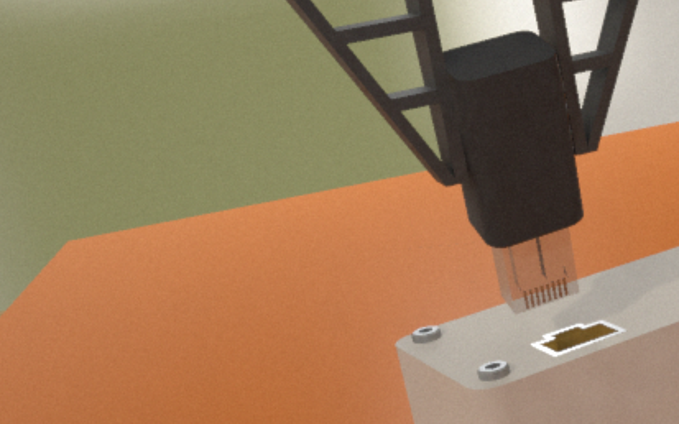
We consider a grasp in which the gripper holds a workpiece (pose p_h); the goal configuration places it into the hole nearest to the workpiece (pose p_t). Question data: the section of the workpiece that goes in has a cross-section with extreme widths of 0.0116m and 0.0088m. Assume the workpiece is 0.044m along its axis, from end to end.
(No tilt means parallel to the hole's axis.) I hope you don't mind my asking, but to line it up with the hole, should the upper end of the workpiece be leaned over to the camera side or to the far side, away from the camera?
Far side
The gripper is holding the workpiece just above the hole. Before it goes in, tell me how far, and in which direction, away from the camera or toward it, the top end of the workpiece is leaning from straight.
17.5 degrees, toward the camera
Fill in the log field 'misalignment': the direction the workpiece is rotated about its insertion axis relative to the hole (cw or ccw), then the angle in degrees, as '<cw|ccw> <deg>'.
cw 7.8
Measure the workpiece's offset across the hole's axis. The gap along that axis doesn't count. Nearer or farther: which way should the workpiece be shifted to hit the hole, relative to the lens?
Farther
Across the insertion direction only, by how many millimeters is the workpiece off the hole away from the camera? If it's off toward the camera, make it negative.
-2.0 mm
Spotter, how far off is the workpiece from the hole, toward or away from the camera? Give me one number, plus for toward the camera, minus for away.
+2.0 mm
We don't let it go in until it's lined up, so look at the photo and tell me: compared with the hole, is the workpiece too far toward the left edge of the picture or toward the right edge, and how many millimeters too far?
Toward the left edge, 5.0 mm
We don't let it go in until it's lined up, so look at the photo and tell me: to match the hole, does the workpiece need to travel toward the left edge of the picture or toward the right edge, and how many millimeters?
Toward the right edge, 5.0 mm
